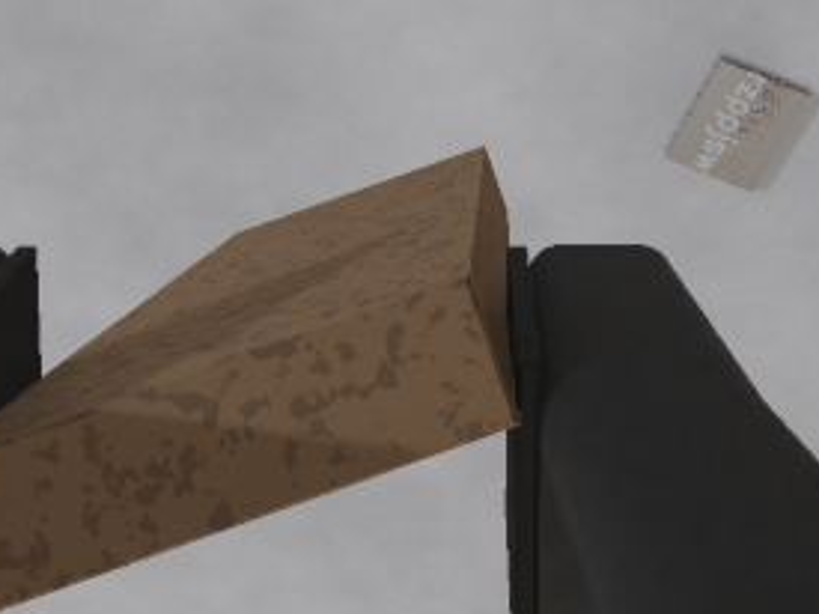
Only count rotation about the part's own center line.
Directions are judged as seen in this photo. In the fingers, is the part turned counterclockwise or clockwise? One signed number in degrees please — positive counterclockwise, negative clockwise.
19.4
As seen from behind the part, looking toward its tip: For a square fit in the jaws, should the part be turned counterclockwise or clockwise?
clockwise
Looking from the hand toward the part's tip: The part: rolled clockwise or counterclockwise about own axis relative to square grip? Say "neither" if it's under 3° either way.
counterclockwise
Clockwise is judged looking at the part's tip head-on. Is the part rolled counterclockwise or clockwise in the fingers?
clockwise
